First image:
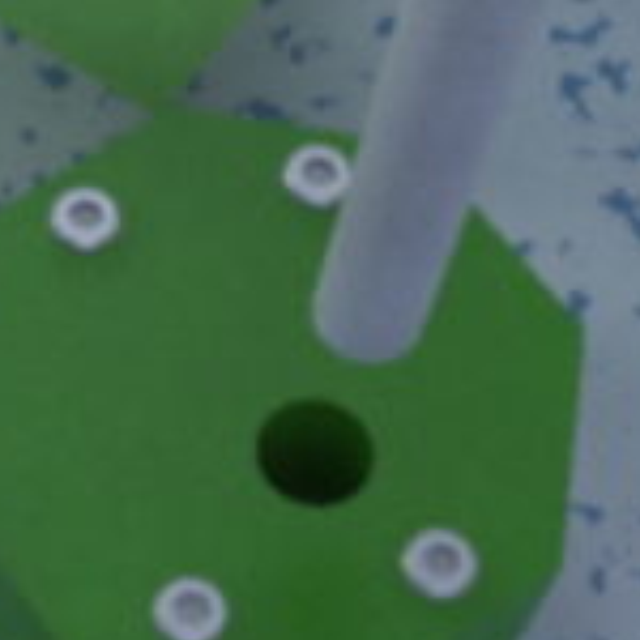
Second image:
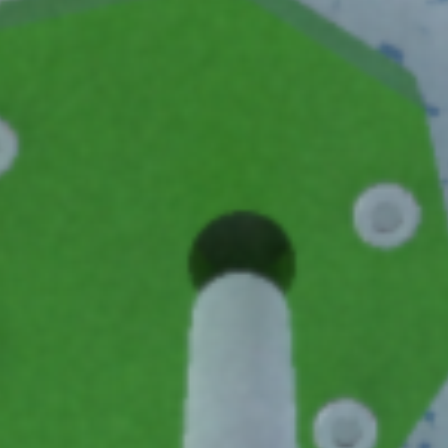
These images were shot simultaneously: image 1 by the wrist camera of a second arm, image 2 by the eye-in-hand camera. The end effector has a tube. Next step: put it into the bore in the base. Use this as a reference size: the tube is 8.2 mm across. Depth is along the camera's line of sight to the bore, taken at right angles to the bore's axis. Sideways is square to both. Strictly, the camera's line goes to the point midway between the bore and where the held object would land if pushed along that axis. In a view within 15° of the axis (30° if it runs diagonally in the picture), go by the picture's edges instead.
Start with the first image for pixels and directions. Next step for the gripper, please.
It's lined up and straight, so slide it straight in.
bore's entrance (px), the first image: (314, 452)
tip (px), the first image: (368, 313)
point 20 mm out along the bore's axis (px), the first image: (351, 341)
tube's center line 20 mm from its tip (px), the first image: (415, 173)
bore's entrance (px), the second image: (242, 263)
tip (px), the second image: (240, 320)
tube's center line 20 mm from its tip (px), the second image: (240, 384)
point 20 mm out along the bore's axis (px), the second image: (241, 317)
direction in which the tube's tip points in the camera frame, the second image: [-0.02, -0.22, 0.98]
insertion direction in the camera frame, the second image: [-0.02, -0.22, 0.98]
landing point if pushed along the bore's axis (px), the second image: (241, 255)
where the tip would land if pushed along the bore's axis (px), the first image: (322, 448)
